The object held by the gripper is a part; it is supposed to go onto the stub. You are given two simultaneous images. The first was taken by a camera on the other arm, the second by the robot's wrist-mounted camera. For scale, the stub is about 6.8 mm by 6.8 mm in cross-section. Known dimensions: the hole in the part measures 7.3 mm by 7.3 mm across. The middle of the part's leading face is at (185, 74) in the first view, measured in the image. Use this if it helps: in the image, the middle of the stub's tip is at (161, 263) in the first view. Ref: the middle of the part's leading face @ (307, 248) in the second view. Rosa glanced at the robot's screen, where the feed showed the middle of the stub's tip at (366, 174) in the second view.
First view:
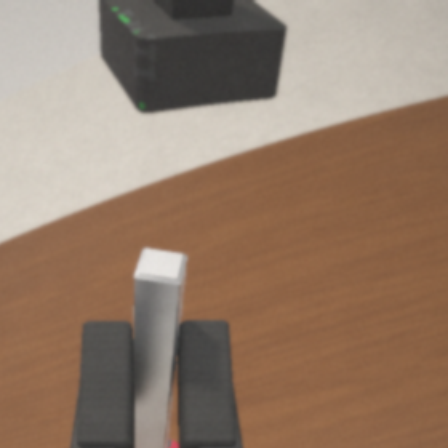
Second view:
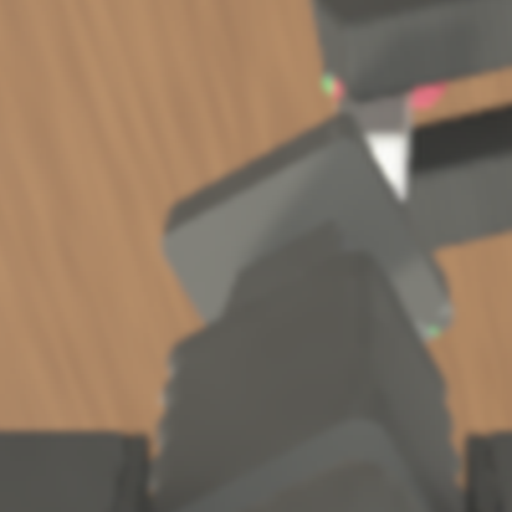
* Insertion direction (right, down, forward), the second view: [0.06, -0.20, 0.98]
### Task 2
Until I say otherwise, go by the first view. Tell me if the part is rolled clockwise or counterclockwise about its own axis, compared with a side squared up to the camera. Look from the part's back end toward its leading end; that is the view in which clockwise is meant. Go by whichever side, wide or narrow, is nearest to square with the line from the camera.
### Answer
Counterclockwise
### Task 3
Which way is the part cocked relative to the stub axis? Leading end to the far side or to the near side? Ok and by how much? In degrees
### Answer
3° to the far side
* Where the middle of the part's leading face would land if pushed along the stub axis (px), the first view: (173, 248)
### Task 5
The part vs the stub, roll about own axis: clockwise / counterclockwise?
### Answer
Counterclockwise
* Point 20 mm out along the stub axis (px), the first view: (168, 144)
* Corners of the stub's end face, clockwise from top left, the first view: (145, 247), (184, 253), (178, 279), (137, 273)
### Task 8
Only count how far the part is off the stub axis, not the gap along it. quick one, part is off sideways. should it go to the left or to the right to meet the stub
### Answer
to the left
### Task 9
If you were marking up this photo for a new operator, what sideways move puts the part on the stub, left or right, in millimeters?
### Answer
Left, 1.6 mm
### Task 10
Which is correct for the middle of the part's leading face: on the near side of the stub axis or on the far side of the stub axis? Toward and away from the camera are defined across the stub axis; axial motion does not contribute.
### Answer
Far side
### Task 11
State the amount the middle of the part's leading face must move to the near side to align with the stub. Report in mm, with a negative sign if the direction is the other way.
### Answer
+3.4
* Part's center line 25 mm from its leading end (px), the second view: (307, 347)
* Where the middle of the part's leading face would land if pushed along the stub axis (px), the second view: (326, 161)
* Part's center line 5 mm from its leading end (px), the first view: (186, 37)
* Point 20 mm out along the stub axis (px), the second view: (357, 234)
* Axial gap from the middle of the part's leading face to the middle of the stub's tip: 28.4 mm
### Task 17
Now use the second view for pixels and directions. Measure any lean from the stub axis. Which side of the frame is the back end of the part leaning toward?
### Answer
Right
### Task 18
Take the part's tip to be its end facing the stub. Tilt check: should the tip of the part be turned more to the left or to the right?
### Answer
right
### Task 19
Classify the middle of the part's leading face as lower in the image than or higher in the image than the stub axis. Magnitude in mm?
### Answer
1.1 mm higher
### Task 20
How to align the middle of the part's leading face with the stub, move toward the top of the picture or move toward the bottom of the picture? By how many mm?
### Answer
1.1 mm down
